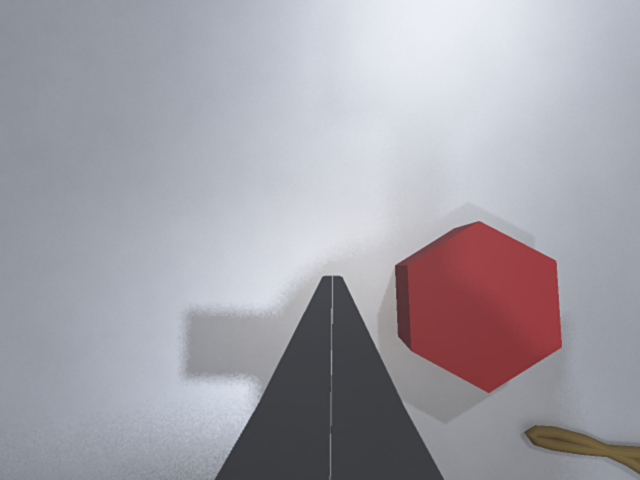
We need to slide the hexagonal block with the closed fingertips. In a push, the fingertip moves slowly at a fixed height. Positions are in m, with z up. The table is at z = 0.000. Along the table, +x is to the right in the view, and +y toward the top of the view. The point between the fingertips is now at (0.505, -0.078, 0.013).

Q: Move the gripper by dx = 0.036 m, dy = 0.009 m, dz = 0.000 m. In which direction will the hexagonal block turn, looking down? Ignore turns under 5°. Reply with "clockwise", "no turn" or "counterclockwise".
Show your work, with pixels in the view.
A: The push goes from (332, 282) to (444, 252).
In the view, it goes mostly right.
The center of mass is at (469, 302).
The push's line passes above the center of mass.
Pushing right, above the center of mass, turns it clockwise.
Answer: clockwise

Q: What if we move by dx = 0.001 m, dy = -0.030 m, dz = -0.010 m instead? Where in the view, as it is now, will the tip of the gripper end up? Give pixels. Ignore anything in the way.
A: (336, 368)

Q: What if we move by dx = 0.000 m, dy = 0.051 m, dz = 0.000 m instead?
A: (332, 128)

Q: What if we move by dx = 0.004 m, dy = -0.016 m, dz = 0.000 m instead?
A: (345, 333)
